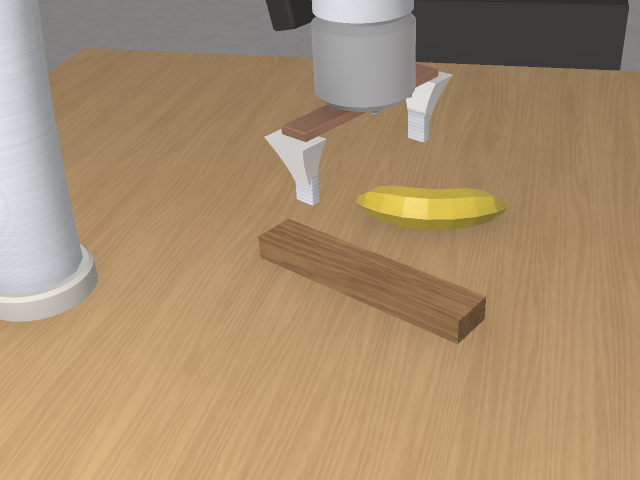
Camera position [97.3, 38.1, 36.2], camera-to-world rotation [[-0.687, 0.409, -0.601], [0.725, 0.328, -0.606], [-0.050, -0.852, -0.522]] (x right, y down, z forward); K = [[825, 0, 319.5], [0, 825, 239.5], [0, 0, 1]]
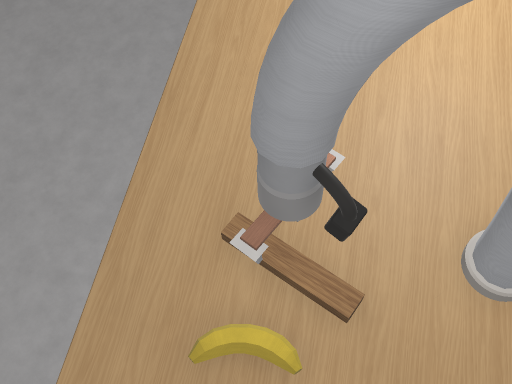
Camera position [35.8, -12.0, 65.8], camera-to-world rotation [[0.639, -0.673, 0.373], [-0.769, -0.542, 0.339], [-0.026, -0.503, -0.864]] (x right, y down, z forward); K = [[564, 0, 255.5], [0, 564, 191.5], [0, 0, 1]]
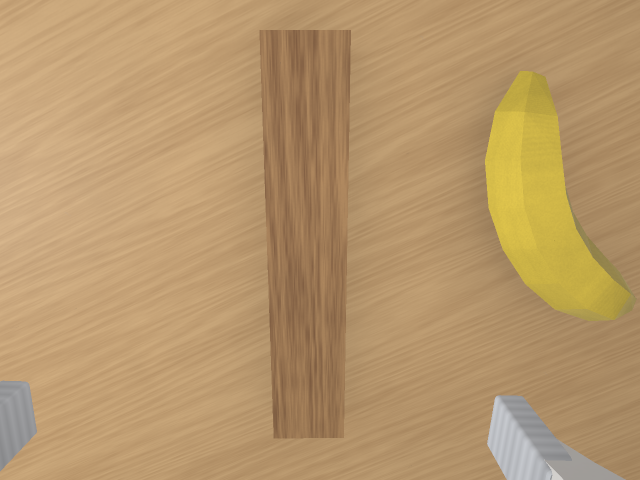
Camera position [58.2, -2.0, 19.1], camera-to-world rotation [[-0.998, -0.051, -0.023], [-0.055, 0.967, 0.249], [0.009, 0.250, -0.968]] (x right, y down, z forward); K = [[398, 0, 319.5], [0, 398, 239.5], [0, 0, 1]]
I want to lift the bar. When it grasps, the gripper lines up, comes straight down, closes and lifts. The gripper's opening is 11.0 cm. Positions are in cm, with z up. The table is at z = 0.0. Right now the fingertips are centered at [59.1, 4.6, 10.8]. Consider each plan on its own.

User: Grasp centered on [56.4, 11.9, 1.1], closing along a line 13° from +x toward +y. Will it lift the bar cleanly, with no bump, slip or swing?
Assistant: Yes.

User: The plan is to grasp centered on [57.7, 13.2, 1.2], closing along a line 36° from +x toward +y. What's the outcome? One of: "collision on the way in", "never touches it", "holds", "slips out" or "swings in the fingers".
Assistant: slips out

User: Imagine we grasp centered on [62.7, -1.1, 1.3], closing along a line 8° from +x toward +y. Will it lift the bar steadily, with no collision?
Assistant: No.

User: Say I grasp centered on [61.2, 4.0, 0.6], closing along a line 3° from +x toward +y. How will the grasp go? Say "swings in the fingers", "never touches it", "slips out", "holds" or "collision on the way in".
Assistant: holds

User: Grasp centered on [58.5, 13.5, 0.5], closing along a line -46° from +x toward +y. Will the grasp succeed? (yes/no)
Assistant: no

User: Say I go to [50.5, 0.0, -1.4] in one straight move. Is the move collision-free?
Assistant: No.

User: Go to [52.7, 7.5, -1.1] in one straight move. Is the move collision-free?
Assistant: No.

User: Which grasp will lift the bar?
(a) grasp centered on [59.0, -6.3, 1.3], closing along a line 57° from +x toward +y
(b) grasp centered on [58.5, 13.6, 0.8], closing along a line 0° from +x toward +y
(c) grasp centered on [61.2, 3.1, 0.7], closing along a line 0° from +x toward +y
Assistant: (c)

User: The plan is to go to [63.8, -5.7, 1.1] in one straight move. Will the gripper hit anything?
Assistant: Yes
